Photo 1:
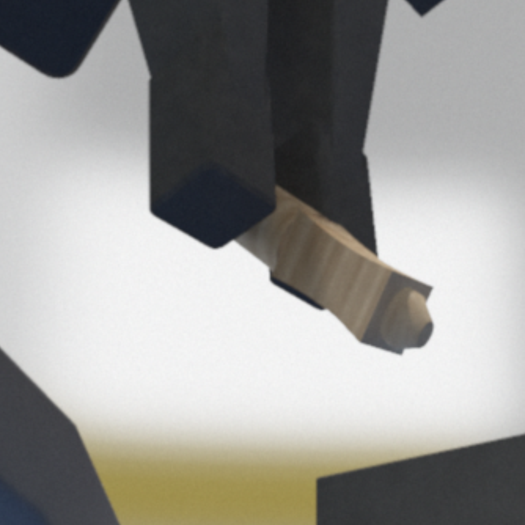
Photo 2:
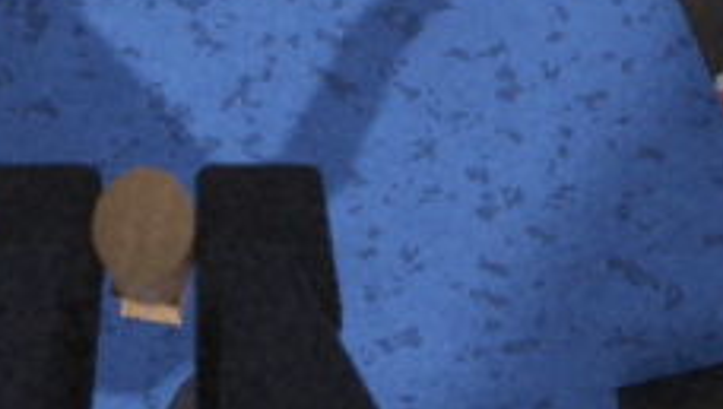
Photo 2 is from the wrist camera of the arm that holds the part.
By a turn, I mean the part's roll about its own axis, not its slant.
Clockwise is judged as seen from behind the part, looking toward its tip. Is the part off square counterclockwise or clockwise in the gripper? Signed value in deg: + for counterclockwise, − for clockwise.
-9.7
